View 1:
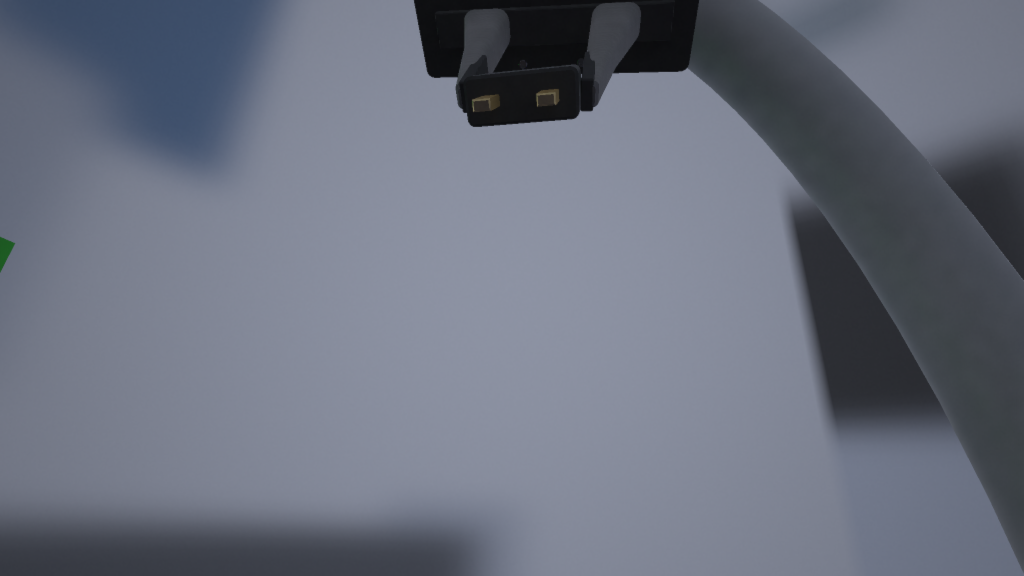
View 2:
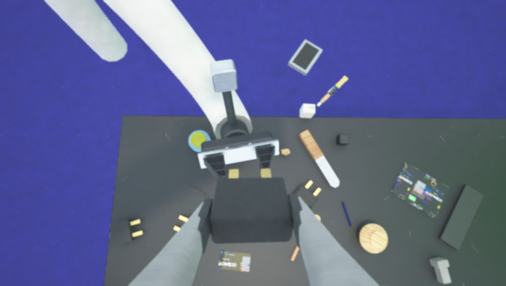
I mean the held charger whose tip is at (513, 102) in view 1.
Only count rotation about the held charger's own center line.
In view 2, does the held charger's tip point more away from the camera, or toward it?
Away
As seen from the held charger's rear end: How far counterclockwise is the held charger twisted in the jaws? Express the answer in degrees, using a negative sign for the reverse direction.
-4
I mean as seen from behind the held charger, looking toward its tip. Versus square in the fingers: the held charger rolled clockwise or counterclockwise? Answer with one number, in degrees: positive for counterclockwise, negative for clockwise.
-4
